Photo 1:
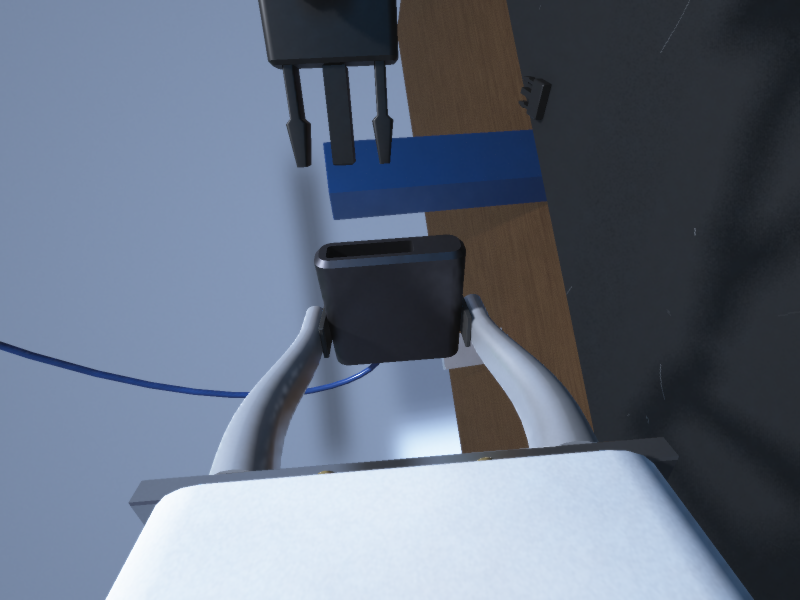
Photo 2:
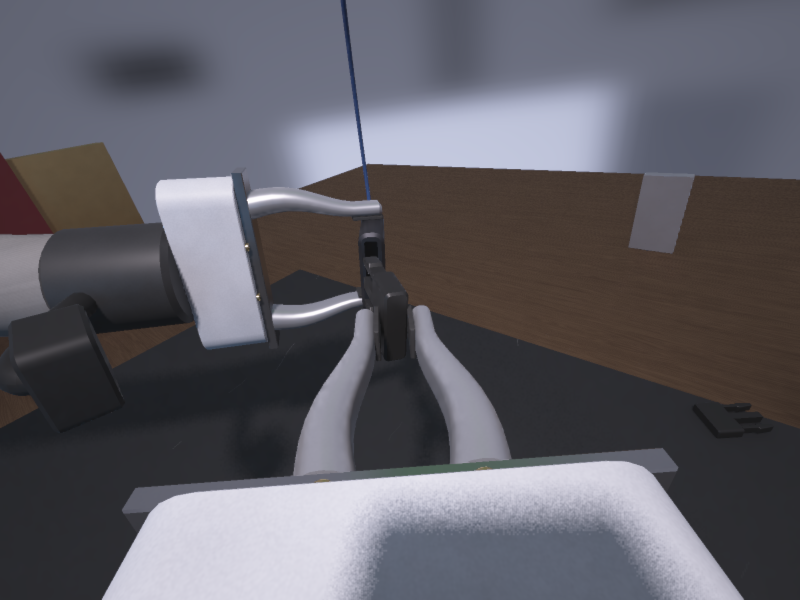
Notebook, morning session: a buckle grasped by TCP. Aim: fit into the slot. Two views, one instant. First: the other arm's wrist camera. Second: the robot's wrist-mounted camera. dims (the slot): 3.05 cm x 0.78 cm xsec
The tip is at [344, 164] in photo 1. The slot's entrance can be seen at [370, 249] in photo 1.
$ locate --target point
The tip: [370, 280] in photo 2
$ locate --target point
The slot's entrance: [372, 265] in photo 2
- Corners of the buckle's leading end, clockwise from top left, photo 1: [296, 167], [302, 165], [390, 161], [390, 163]
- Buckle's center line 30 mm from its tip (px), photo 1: [333, 42]
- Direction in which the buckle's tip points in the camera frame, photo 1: [0.04, 0.90, 0.43]
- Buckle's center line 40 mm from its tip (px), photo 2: [392, 321]
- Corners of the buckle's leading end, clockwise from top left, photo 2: [362, 257], [376, 256], [377, 302], [364, 304]
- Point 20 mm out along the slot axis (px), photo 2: [371, 280]
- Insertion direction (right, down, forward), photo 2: [-0.05, -0.48, 0.88]
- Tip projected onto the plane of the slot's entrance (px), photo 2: [371, 258]
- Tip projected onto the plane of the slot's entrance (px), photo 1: [357, 250]

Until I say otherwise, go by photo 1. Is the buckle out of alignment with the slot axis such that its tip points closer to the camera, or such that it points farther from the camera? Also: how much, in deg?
Closer, 14.4°

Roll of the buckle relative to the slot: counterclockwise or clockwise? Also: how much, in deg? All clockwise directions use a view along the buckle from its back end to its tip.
Clockwise, 1.9°

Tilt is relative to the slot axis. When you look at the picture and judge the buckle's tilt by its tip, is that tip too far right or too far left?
The tip is too far left.

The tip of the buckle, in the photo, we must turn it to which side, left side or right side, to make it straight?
right

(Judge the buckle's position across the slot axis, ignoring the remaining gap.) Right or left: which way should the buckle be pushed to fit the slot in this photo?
It should be pushed to the right.

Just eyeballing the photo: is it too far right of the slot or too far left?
It's too far left.
